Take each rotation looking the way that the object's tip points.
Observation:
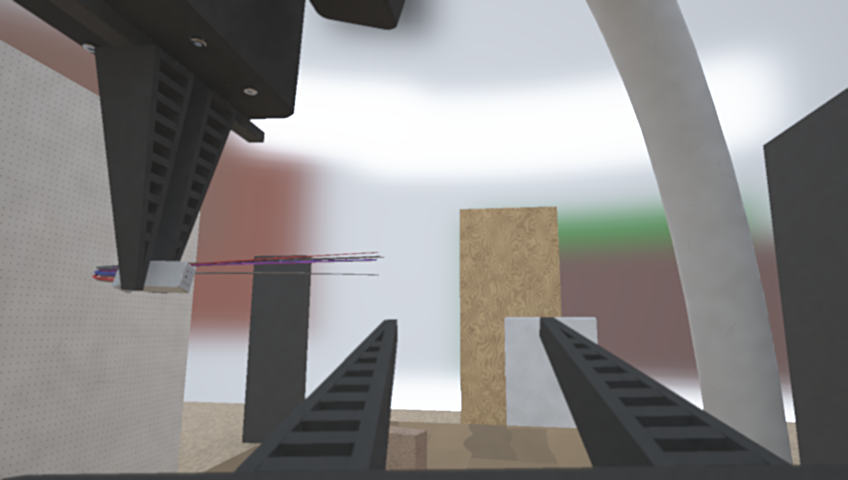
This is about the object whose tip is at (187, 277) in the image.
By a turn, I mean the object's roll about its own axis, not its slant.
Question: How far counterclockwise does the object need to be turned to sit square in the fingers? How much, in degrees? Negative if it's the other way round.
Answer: -16
